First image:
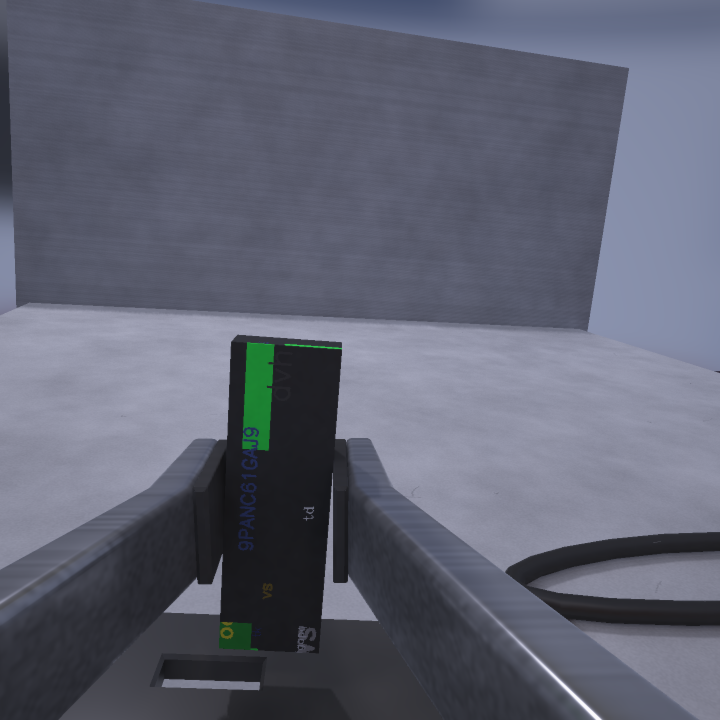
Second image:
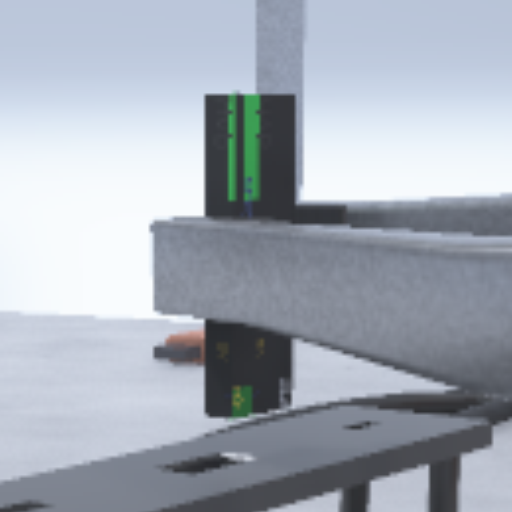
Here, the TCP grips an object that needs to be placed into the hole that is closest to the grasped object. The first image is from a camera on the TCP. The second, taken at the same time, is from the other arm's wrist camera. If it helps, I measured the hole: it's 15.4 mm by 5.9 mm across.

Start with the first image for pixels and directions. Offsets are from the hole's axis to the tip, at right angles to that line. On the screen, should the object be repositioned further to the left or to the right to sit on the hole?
It should be repositioned further to the left.
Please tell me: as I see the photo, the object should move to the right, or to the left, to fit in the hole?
To the left
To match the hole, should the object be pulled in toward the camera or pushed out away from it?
Pushed out
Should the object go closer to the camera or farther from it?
Farther
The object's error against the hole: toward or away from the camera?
Toward
